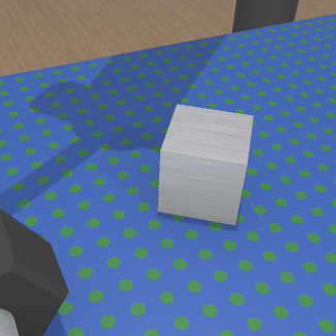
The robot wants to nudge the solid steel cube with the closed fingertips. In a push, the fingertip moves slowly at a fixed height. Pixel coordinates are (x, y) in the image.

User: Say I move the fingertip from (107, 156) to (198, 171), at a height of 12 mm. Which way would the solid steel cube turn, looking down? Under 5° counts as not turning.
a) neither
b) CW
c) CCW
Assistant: b
